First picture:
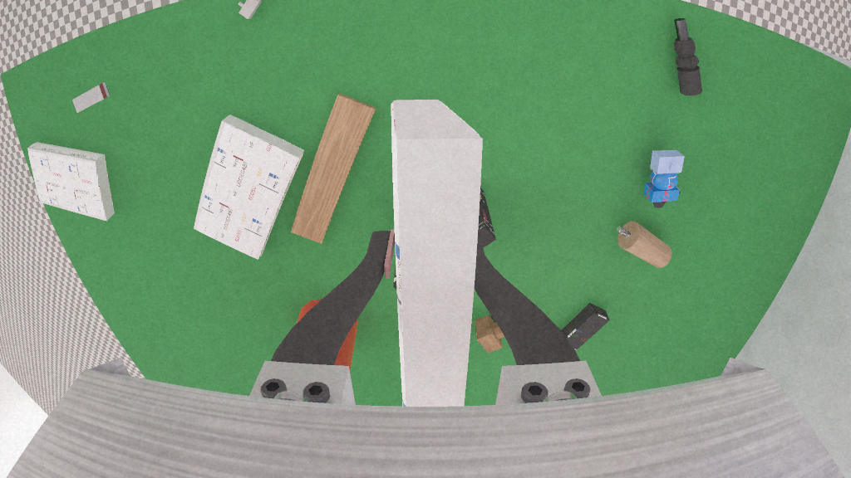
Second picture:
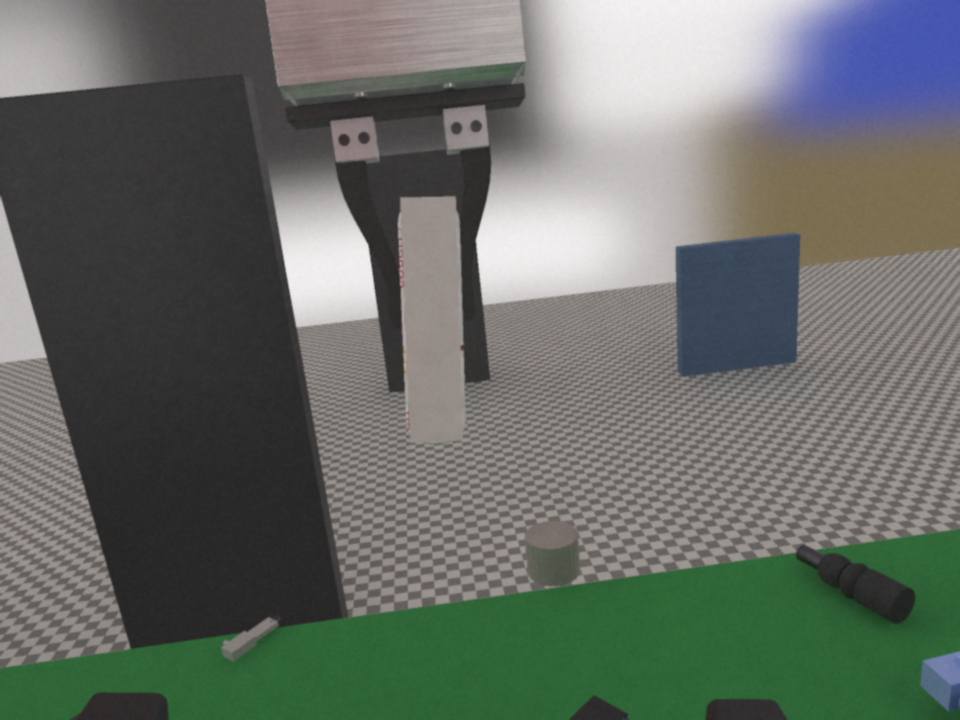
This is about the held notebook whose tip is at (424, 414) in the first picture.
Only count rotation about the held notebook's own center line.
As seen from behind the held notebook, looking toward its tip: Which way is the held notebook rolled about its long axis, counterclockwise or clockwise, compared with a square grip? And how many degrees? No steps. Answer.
4.9° counterclockwise
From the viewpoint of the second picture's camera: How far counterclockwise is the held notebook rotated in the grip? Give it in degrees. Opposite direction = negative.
-4.9
